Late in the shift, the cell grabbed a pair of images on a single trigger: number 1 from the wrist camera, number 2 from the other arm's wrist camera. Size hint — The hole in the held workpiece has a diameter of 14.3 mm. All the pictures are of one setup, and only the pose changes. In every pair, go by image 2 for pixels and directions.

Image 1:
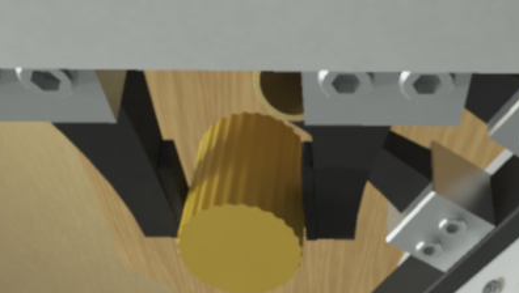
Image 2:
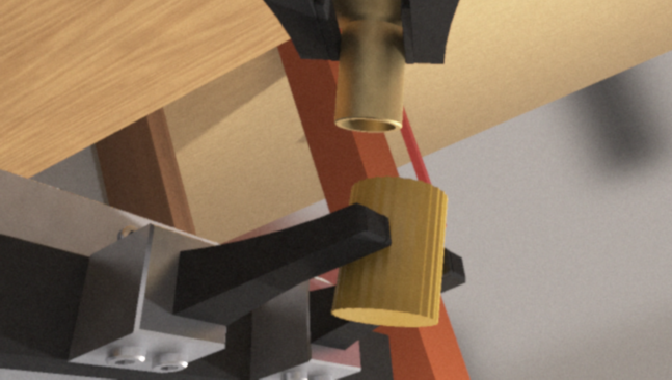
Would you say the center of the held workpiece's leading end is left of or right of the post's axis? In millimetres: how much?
right, 7 mm
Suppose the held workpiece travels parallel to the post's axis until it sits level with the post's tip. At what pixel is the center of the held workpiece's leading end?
[403, 124]
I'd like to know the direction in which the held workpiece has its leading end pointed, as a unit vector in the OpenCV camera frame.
[0.08, -0.89, 0.45]

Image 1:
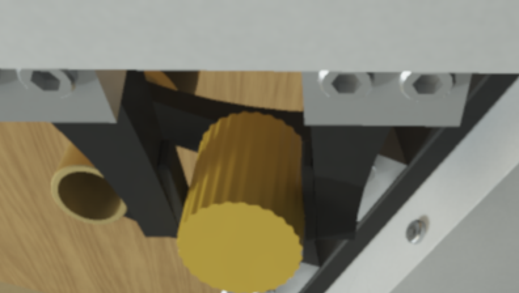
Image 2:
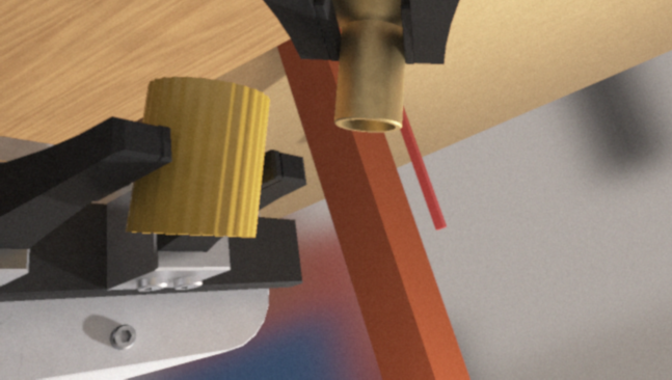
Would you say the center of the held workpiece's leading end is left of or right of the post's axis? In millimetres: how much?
left, 27 mm
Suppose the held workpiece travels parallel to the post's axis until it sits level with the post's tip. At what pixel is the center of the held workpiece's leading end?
[211, 92]
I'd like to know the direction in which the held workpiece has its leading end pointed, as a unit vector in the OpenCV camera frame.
[0.04, -0.98, 0.21]

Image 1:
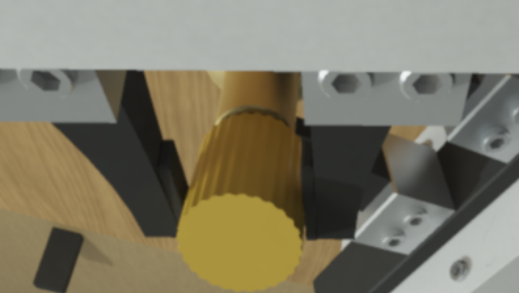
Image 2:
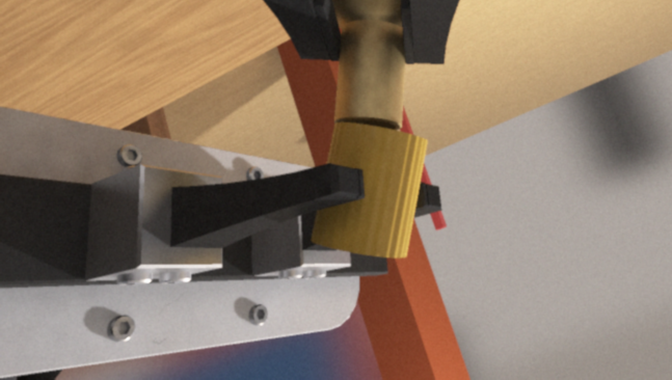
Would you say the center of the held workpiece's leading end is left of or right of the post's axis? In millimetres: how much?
right, 3 mm
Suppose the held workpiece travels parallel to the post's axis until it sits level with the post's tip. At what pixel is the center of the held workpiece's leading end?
[382, 124]
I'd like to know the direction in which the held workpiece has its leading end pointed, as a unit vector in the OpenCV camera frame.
[0.18, -0.98, 0.12]

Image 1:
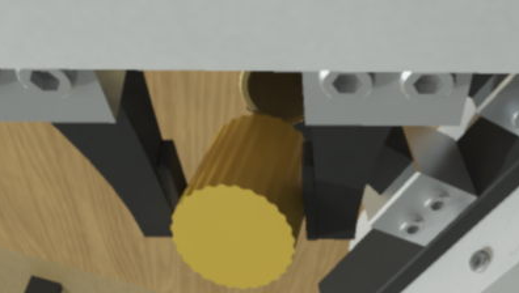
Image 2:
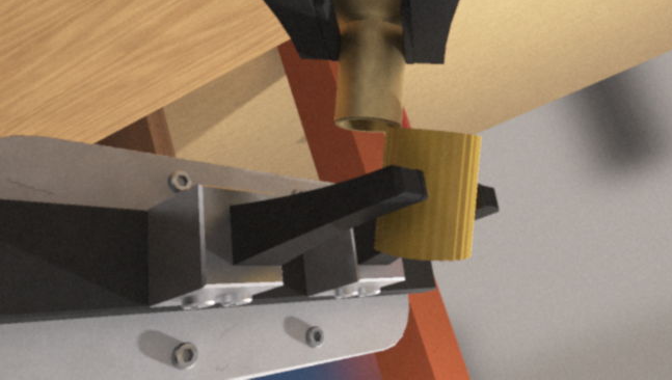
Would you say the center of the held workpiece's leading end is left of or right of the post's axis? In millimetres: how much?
right, 13 mm
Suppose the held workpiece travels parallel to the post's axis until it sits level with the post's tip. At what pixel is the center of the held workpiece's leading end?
[433, 123]
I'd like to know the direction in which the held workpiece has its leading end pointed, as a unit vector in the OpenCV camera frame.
[0.09, -0.99, 0.05]
